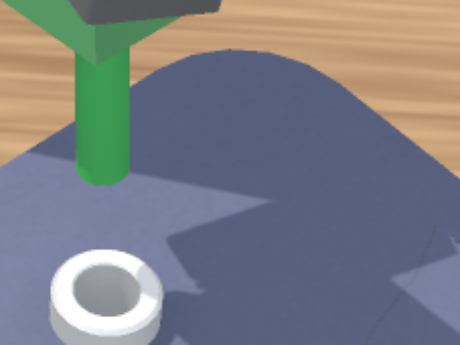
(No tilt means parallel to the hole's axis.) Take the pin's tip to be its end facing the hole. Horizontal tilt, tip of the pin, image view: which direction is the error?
Right
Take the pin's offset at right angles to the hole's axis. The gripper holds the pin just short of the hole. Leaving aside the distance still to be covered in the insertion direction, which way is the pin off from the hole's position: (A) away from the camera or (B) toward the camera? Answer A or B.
A
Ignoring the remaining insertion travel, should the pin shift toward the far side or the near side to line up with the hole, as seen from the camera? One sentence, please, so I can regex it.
It should shift toward the near side.
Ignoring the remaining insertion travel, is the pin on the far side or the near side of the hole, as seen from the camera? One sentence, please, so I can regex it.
It is on the far side.
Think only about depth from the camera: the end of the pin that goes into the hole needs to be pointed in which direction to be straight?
Away from the camera
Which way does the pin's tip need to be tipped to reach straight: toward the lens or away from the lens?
Away from the lens, by 6°.
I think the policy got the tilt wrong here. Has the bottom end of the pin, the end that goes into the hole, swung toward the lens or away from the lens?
toward
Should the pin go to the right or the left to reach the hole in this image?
The right
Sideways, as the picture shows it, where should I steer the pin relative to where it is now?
Further right
